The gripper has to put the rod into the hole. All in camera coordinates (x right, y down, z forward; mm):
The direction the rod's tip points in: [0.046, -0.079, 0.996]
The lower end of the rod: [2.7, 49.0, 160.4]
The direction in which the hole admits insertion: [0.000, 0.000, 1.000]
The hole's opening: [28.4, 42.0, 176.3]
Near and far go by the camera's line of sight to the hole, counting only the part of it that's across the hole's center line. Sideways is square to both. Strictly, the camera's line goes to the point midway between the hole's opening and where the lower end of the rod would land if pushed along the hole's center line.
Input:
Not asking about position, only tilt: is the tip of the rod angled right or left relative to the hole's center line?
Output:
right
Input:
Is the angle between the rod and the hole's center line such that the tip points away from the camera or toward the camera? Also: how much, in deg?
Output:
toward, 3°
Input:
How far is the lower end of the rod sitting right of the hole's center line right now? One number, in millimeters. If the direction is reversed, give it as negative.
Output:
-26.5
